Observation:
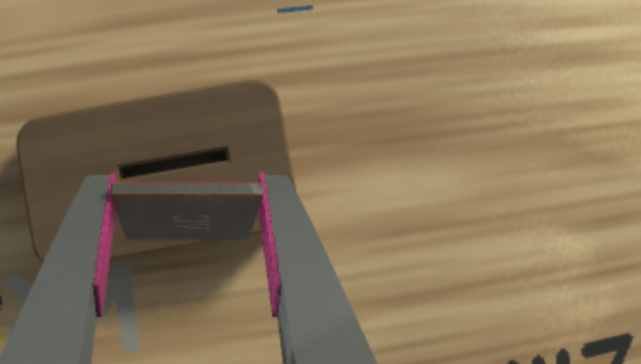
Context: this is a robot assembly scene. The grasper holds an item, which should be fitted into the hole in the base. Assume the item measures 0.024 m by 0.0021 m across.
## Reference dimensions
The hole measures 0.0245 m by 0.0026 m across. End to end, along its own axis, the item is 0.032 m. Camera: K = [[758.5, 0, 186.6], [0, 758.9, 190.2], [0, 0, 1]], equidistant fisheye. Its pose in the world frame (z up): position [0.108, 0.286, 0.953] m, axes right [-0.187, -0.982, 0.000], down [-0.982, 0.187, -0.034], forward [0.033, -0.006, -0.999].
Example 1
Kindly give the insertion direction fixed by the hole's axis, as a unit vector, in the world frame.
[0.00, 0.00, -1.00]
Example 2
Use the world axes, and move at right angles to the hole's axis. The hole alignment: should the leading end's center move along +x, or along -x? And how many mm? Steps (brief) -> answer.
Move right ≈ -3.2 mm, along [-0.19, -0.98, 0.00]
Move down in the image ≈ -15.4 mm, along [-0.98, 0.19, 0.00]
x: -3.2 × -0.19 + -15.4 × -0.98 = 15.7 mm
=> 15.7 mm +x
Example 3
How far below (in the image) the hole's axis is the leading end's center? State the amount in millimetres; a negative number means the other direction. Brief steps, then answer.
Leading end at (187, 234), hole at (172, 163)
Gap along the axis ≈ 20.5 mm
Pushed straight in, it lands at (187, 232)
Its miss has a component of 68.6 px down in the image
Scale that way ≈ 4.46 px/mm
Offset = 68.6 / 4.46 = 15.4 mm
=> 15.4
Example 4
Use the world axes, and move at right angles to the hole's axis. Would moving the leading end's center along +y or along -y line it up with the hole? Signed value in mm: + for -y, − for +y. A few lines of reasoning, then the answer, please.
Move right ≈ -3.2 mm, along [-0.19, -0.98, 0.00]
Move down in the image ≈ -15.4 mm, along [-0.98, 0.19, 0.00]
y: -3.2 × -0.98 + -15.4 × 0.19 = 0.2 mm
=> -0.2
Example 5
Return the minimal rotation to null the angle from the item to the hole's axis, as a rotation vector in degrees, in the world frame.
[-3, -14, 0]
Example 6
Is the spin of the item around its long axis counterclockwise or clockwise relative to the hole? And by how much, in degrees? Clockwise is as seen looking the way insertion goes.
10° clockwise
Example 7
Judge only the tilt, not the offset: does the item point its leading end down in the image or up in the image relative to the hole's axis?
Down
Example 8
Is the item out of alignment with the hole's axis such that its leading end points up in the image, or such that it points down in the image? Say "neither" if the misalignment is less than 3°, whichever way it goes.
Down
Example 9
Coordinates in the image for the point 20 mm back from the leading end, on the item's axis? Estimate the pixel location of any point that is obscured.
(187, 208)
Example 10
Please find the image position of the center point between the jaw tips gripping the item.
(187, 187)
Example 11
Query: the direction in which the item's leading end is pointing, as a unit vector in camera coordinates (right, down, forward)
[0.00, 0.28, 0.96]
